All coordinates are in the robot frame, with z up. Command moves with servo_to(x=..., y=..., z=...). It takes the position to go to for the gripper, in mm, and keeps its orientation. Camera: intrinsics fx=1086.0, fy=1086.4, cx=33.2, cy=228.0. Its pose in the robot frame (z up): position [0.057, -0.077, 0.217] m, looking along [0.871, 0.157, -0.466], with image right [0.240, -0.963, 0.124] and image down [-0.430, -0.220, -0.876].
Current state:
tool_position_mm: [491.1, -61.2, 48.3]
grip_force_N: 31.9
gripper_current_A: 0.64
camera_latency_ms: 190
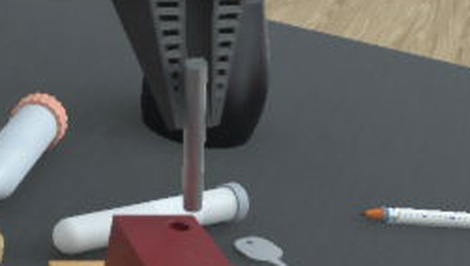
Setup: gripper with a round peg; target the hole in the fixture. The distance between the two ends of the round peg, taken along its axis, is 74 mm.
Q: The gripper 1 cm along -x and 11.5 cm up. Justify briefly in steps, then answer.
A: Now at [491.1, -61.2, 48.3]
Move by [-10.0, 0.0, 115.0]
x: 491.1 - 10.0 = 481.1
y: -61.2 + 0.0 = -61.2
z: 48.3 + 115.0 = 163.3
=> servo_to(x=481.1, y=-61.2, z=163.3)

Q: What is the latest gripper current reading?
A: 0.64 A
